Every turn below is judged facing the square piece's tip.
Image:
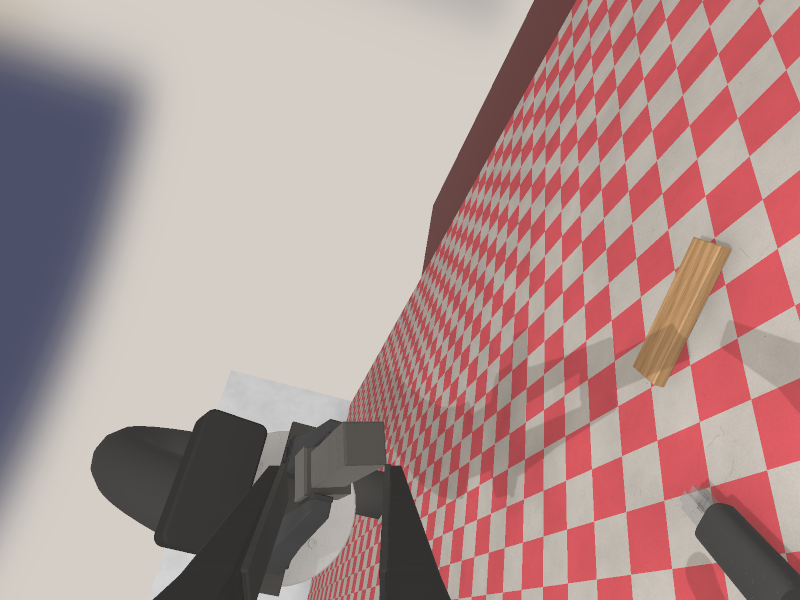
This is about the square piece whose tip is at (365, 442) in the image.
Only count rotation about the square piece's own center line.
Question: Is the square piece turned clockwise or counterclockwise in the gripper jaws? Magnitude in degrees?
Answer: counterclockwise, 15.1 degrees
